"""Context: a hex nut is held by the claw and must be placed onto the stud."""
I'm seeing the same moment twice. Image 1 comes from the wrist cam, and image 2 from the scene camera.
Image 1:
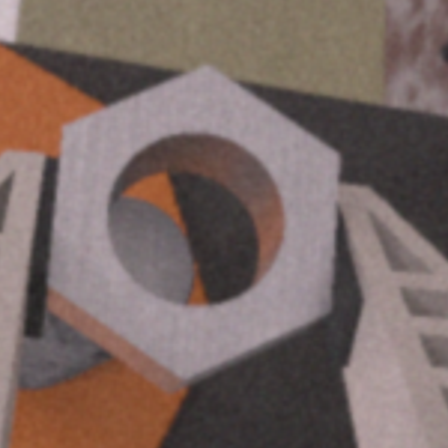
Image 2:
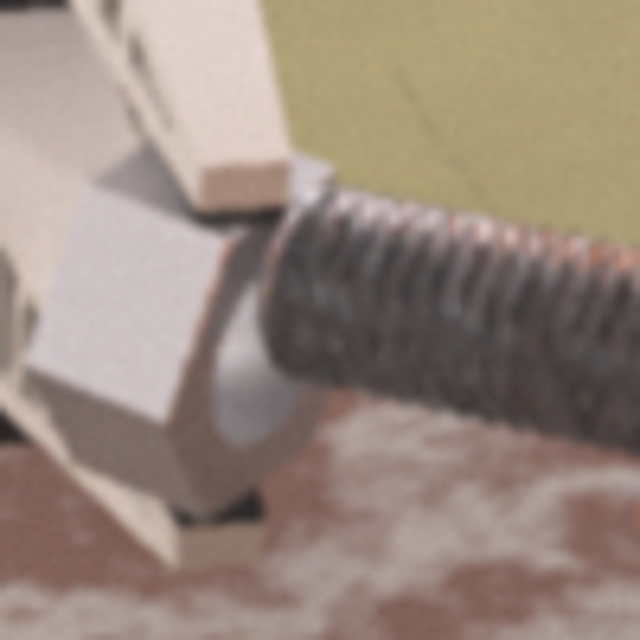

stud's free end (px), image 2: (306, 281)
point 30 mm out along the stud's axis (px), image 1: (212, 201)
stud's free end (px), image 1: (124, 267)

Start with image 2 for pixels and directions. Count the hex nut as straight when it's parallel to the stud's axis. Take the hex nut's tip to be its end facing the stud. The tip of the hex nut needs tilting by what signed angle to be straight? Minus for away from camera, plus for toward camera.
+5°
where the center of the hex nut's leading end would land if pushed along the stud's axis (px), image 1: (174, 253)

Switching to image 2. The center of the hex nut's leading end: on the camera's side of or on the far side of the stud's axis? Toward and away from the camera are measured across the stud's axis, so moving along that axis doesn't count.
far side
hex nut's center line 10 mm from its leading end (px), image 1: (191, 227)

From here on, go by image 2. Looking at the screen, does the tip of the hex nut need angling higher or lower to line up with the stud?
Higher

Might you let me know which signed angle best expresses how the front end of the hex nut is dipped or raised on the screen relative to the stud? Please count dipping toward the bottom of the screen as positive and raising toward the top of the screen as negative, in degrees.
+9°
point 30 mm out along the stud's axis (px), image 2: (0, 215)

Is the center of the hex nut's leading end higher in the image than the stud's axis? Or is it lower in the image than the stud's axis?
lower

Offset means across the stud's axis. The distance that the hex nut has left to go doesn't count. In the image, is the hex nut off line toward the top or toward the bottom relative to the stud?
Toward the bottom
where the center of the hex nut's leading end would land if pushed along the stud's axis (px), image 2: (296, 352)
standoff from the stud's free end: 2 mm
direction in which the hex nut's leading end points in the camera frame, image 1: [-0.08, 0.19, 0.98]
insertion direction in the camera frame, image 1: [-0.25, 0.17, 0.95]
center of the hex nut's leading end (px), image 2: (272, 346)
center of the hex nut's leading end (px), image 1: (180, 249)

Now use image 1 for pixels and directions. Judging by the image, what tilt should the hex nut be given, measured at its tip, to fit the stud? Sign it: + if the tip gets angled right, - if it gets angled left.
-10°

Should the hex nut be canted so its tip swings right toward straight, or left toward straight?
Left
